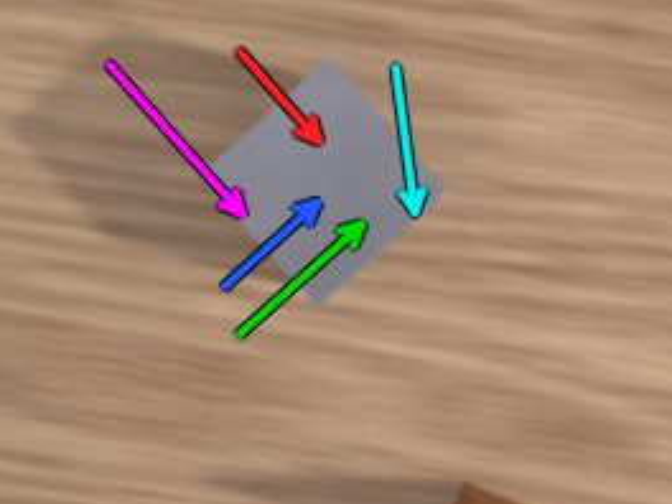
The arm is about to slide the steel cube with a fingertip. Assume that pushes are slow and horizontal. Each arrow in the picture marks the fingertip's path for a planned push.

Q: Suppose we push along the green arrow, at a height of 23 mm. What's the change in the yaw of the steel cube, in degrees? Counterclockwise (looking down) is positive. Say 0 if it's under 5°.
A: 39
